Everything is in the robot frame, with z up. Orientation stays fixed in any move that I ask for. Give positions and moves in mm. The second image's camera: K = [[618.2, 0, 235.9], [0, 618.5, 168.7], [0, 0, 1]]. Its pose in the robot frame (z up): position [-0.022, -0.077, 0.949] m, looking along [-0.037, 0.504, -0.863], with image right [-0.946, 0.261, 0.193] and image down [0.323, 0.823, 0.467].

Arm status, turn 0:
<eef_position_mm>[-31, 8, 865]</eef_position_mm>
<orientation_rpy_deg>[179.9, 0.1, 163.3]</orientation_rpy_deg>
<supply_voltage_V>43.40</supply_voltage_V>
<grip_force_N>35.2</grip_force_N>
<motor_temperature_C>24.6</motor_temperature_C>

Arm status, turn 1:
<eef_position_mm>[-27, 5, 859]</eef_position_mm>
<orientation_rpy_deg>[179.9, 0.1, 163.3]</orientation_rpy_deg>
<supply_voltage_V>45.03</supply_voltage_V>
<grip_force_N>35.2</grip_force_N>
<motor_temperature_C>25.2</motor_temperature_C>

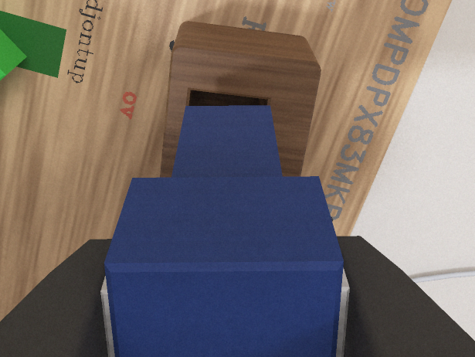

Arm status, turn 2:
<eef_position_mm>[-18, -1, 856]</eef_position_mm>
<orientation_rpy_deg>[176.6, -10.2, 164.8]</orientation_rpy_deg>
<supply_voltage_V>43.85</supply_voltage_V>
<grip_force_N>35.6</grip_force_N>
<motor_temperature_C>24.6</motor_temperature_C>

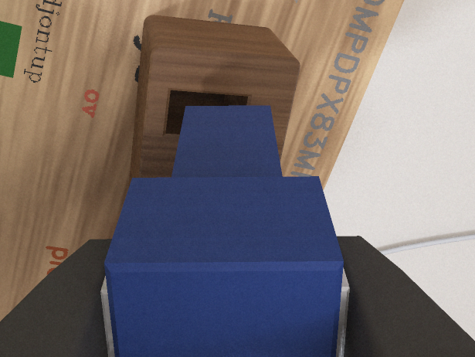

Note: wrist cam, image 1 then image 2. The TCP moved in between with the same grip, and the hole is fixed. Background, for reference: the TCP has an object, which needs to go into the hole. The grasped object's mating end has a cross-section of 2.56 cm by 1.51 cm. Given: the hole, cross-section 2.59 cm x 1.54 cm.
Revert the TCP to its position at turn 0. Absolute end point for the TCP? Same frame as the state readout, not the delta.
[-31, 8, 865]
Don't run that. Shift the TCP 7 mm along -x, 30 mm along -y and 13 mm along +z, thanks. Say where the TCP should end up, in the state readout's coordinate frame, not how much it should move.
[-25, -31, 869]
